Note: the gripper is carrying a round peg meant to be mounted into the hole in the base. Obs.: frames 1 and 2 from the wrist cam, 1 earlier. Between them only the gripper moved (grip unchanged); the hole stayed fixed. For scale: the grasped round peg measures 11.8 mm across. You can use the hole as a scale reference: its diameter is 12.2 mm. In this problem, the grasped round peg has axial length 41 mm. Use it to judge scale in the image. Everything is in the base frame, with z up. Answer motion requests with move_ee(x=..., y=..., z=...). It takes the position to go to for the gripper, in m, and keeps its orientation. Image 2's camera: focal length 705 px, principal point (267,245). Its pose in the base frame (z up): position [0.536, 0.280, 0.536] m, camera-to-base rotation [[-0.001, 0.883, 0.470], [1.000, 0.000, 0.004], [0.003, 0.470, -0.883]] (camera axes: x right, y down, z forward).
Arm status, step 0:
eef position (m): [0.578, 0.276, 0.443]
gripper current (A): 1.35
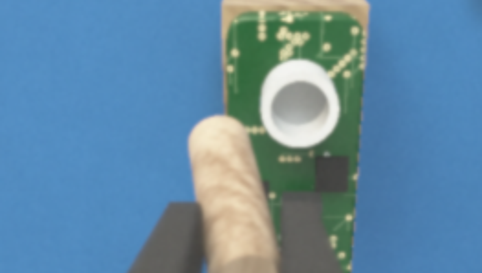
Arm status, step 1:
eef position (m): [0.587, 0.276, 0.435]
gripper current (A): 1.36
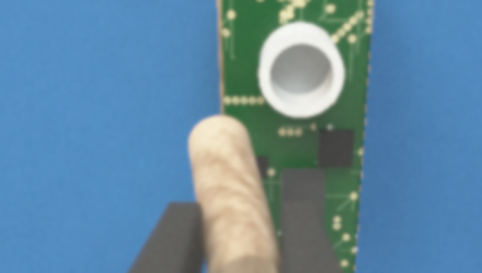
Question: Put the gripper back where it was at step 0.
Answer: move_ee(x=0.578, y=0.276, z=0.443)
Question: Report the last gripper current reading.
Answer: 1.36 A
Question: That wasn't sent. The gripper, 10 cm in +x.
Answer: move_ee(x=0.687, y=0.276, z=0.435)
